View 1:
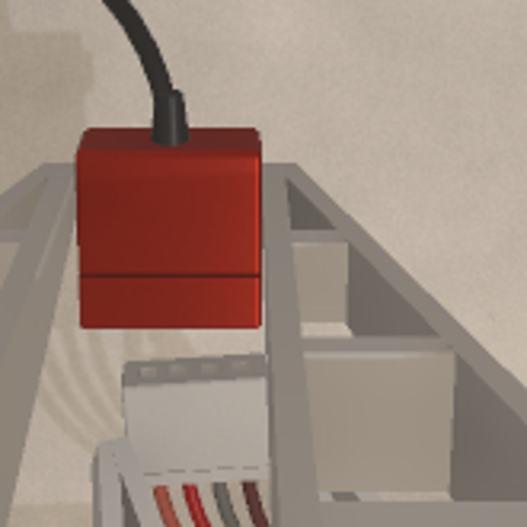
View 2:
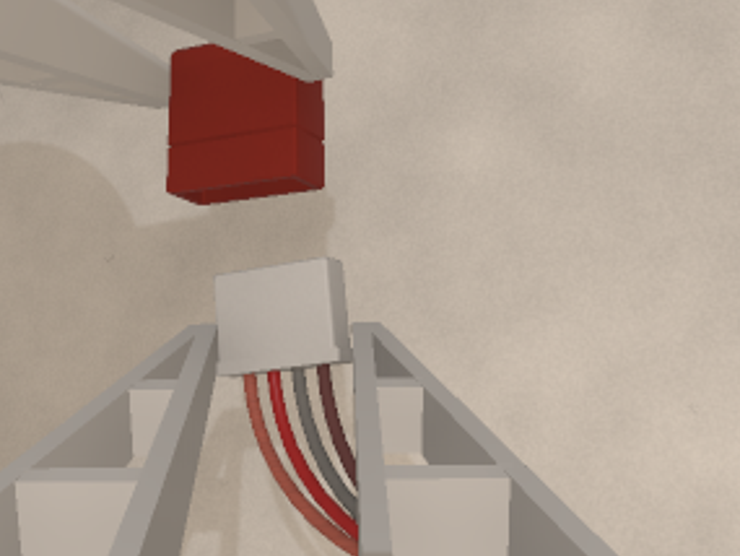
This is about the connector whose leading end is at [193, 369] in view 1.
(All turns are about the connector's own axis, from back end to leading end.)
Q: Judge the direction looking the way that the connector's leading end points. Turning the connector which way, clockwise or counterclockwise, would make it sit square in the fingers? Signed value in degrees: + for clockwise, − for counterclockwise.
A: 24
